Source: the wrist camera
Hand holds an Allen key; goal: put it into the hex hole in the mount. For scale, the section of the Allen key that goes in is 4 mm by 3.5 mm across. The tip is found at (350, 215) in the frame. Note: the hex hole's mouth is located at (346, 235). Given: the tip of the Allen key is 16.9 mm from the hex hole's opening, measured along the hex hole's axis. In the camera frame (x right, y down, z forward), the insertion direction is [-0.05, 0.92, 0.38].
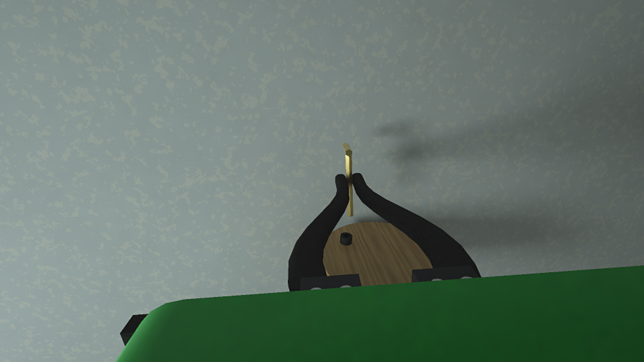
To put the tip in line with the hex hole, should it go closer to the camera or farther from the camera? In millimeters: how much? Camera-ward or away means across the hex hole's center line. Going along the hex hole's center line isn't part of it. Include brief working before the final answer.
Tip at (350, 215), hex hole at (346, 235)
Gap along the axis ≈ 16.9 mm
Pushed straight in, it lands at (347, 239)
Its miss has a component of 3.8 px closer to the camera
Scale that way ≈ 0.88 px/mm
Offset = 3.8 / 0.88 = 4.3 mm
Answer: Farther, 4.3 mm

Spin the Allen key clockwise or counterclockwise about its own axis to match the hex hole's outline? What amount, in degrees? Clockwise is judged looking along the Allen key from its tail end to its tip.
Hard to tell from this view: somewhere between 9 deg clockwise and 59 deg counterclockwise. A closer look or another angle would help.

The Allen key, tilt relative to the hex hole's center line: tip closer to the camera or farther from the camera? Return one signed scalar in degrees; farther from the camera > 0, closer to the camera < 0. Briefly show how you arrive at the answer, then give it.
If it were straight, the Allen key would be seen about 62° from end-on
It's seen about 62° from end-on
Its tail end leans 62 - 62 = 0°
Answer: 0

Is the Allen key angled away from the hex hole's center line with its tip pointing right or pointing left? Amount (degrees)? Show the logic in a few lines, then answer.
Tip at (350, 215)
30 mm back along its center line: (348, 167)
If it were straight, that would be at (354, 168)
The difference has a component of 6.0 px left
At about 1.8 px/mm, that's 6.0 / 1.8 = 3.3 mm
Its tail end leans asin(3.3 / 30) = 6° that way, so its tip points right
Answer: Right, 6 deg
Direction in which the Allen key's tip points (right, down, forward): [0.06, 0.93, 0.36]
